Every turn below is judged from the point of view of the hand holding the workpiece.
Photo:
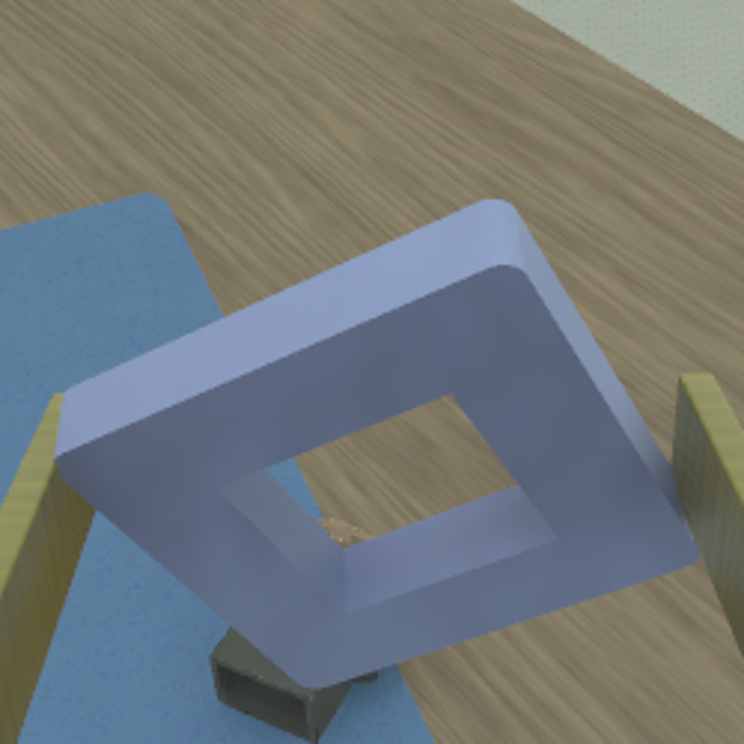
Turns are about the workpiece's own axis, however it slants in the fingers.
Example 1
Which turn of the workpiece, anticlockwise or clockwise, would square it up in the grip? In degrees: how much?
Clockwise, 27.4°

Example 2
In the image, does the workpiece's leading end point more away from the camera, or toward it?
Away
